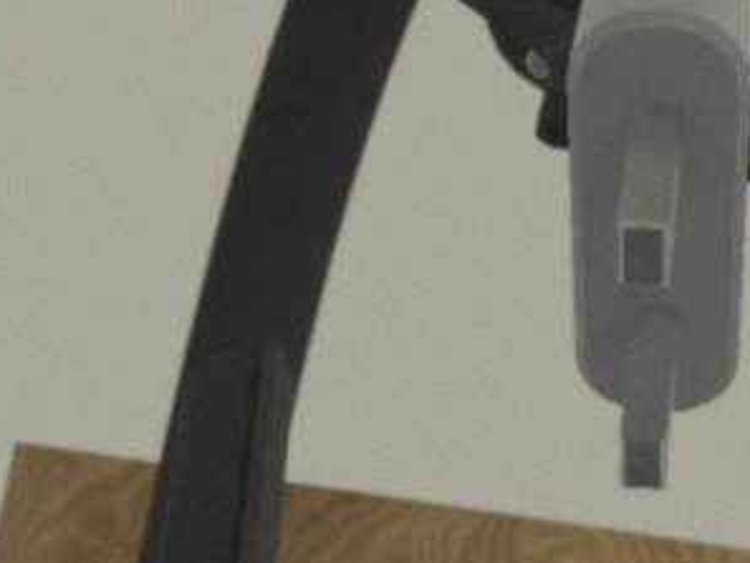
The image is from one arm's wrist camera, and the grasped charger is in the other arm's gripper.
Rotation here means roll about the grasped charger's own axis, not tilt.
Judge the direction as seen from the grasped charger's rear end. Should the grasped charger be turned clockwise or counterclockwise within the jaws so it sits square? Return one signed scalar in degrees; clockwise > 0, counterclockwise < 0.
-7

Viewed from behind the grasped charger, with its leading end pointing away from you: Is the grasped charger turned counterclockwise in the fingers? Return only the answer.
No

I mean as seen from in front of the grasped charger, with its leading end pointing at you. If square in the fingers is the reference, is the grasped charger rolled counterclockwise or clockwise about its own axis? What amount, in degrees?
7 degrees counterclockwise

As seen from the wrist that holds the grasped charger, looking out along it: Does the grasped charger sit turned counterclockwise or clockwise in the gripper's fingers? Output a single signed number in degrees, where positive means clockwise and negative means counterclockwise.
7
